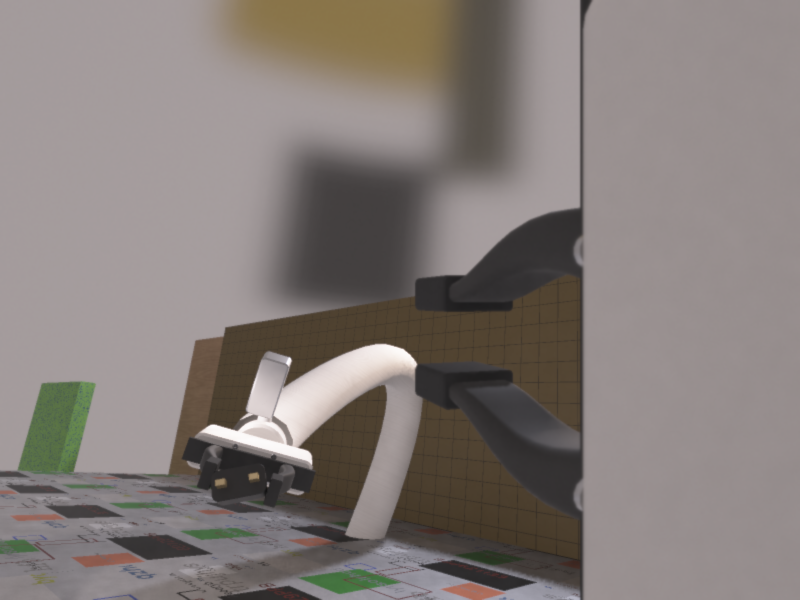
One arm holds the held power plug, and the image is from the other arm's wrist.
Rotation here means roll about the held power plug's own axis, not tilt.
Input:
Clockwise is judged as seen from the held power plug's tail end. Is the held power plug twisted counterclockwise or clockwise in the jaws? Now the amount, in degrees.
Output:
Clockwise, 24°
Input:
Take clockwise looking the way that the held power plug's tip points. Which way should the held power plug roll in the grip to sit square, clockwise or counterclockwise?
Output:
Counterclockwise
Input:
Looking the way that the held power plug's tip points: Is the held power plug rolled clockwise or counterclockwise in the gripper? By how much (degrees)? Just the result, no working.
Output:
Clockwise, 24°
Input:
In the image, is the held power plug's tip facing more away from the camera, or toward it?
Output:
Toward
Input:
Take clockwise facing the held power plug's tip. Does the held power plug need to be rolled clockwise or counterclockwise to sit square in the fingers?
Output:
Clockwise
